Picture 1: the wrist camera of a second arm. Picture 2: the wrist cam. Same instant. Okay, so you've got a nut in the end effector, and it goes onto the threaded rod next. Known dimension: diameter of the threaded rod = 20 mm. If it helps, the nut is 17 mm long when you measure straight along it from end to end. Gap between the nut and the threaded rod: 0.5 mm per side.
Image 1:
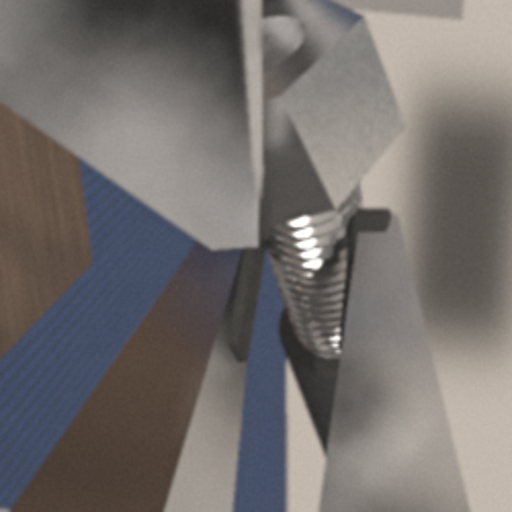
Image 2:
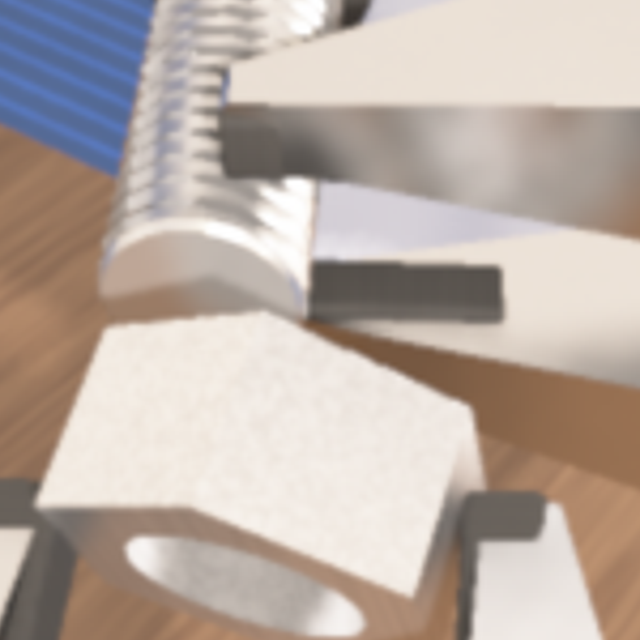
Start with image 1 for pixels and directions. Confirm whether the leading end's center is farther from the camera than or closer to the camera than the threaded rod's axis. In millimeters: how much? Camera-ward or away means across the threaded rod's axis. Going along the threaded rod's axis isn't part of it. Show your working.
Image 1: leading end at (285, 160), threaded rod at (300, 168)
Image 2: leading end at (307, 414), threaded rod at (201, 302)
Let g be the gap along the axis, d the offset away from image 1's camera, and s the offset to the right in image 1
s ≈ -1.8 mm
In image 1 it looks 1.6 mm out along the axis: 0.67 g + 0.74 d + 0.01 s = 1.6
In image 2 it looks 10.6 mm across the axis (right is positive): -0.87 d - 0.5 s = 10.6
Solving: g = 14.7 mm, d = -11.1 mm
So: Closer, 11.1 mm

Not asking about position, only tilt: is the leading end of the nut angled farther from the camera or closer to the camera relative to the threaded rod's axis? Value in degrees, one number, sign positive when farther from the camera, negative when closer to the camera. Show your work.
Leading end at (285, 160)
10 mm back along its center line: (255, 101)
If it were straight, that would be at (272, 110)
The difference has a component of 16.5 px farther from the camera
At about 5.19 px/mm, that's 16.5 / 5.19 = 3.2 mm
Its rear end leans asin(3.2 / 10) = 19° that way, so its leading end points closer to the camera
So: -19

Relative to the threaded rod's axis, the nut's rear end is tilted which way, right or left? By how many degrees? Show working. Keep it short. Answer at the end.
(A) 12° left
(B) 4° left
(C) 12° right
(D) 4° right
Leading end at (285, 160)
10 mm back along its center line: (255, 101)
If it were straight, that would be at (272, 110)
The difference has a component of 15.0 px left
At about 7.51 px/mm, that's 15.0 / 7.51 = 2.0 mm
Its rear end leans asin(2.0 / 10) = 12° that way, so its leading end points right
So: A
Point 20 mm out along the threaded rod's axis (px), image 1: (278, 79)
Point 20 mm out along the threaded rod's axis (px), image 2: (173, 466)
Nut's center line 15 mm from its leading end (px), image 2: (253, 568)
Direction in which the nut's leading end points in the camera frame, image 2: [0.26, -0.92, 0.31]
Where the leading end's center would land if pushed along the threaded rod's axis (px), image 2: (320, 296)
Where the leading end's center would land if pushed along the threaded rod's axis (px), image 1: (301, 221)

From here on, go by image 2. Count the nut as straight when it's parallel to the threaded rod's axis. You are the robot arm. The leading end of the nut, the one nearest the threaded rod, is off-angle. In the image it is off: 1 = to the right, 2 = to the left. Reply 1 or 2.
1

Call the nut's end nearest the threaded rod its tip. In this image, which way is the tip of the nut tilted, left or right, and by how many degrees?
Right, 11 degrees
